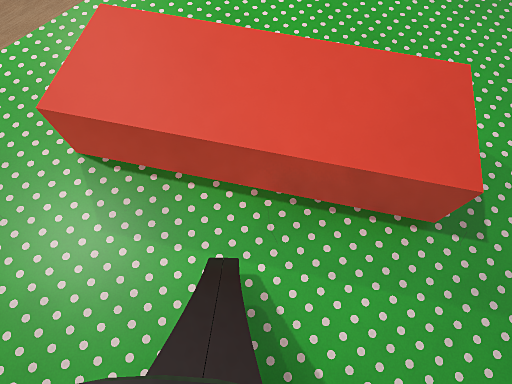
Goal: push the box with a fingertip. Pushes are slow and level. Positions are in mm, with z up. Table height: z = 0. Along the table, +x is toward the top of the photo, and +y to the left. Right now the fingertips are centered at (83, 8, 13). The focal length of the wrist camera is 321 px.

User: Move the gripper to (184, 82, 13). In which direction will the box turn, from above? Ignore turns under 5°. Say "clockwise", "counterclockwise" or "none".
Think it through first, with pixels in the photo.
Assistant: The push goes from (224, 261) to (93, 73).
In the photo, it goes mostly up.
The center of mass is at (263, 110). Projected to the push's height, it's at (263, 117).
The push's line passes left of the center of mass.
Pushing up, left of the center of mass, turns it clockwise.
Answer: clockwise
